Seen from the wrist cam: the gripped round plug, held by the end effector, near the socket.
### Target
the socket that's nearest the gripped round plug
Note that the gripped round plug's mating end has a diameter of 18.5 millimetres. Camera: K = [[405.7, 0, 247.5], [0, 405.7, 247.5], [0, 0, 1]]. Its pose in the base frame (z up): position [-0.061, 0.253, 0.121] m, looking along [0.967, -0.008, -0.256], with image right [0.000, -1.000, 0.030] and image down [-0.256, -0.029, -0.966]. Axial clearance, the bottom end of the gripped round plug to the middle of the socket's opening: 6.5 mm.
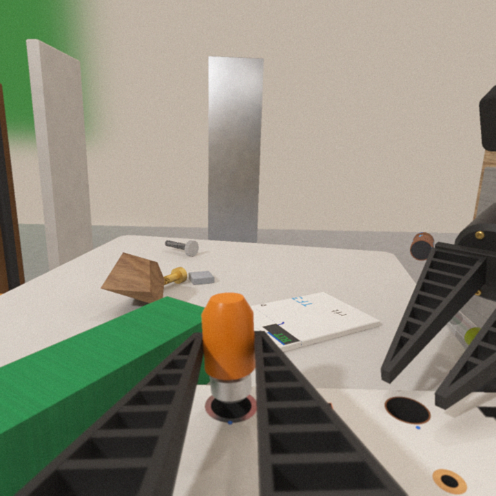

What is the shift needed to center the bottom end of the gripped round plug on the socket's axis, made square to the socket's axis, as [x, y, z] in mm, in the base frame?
[1.5, 0.0, 0.0]

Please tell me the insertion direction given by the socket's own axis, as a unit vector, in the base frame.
[0.00, 0.00, -1.00]

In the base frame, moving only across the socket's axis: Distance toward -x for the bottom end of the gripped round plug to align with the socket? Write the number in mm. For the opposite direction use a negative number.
-1.5

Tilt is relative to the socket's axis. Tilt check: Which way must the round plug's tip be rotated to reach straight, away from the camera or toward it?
The tip must be rotated 3° away from the camera.

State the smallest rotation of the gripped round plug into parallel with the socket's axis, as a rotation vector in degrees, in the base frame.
[4, -3, 0]

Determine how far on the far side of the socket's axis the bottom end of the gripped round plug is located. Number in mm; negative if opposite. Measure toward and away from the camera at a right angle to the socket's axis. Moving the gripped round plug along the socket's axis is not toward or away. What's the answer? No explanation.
-1.5

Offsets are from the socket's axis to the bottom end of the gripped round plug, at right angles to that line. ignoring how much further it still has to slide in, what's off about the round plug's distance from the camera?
it's too close

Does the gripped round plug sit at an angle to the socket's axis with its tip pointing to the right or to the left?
Right

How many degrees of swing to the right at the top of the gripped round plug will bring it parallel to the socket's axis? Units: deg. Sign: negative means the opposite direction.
4
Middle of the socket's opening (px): [231, 405]
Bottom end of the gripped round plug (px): [231, 395]
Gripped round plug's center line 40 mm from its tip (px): [227, 311]
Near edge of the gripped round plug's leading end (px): [231, 403]
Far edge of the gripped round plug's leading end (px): [231, 387]
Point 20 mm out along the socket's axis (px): [232, 366]
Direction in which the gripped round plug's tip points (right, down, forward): [0.03, 0.98, 0.21]
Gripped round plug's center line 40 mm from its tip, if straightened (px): [233, 313]
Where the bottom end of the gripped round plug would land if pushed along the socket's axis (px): [231, 407]
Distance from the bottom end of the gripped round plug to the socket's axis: 1.5 mm
